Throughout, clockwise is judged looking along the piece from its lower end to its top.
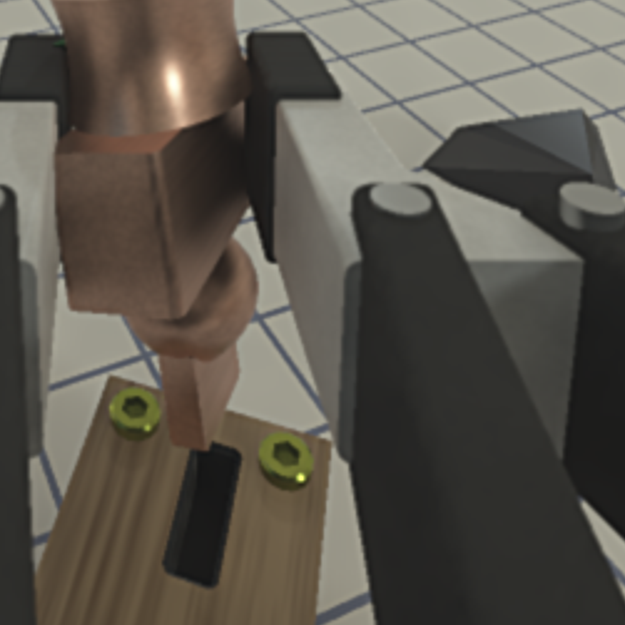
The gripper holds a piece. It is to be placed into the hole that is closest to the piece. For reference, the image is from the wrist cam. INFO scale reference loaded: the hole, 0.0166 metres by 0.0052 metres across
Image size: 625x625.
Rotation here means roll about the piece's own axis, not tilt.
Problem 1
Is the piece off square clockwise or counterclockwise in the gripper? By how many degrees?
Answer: counterclockwise, 22°
